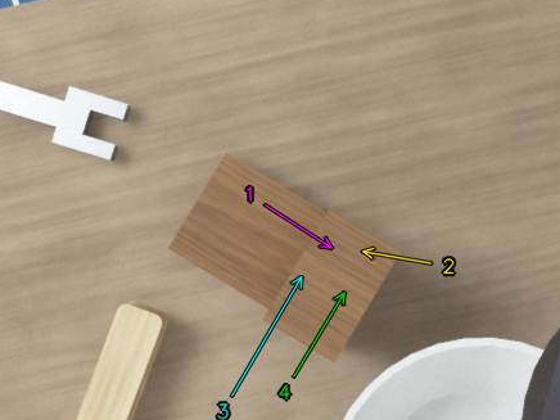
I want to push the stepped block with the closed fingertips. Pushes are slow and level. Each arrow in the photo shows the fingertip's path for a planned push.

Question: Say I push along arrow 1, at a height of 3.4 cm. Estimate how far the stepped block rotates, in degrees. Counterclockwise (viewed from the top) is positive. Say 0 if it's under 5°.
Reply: -10
